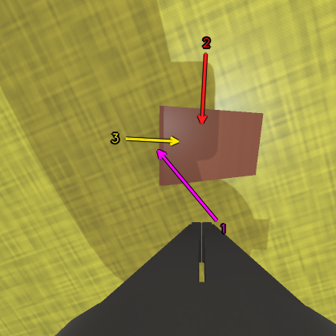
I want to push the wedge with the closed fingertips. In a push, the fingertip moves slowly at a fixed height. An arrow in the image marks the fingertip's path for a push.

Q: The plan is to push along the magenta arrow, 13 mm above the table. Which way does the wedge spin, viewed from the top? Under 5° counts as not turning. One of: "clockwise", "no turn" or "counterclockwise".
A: clockwise
